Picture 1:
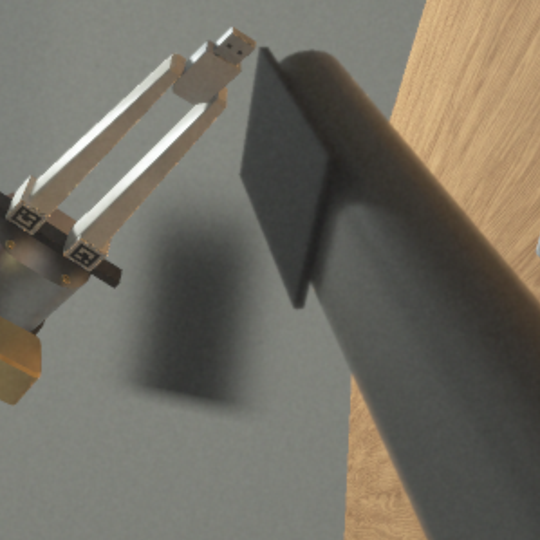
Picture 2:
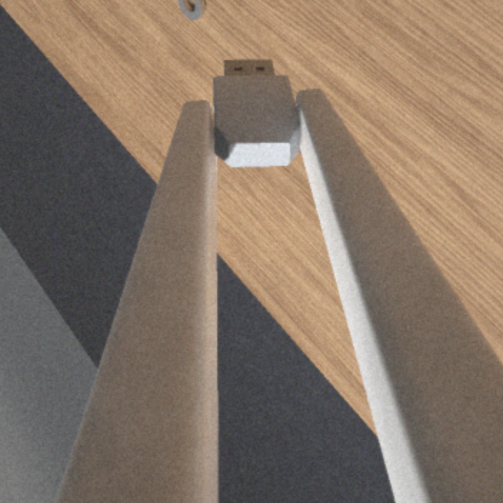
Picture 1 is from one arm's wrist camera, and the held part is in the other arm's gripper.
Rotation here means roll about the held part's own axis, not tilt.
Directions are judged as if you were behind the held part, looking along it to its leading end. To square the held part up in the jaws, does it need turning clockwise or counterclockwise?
counterclockwise
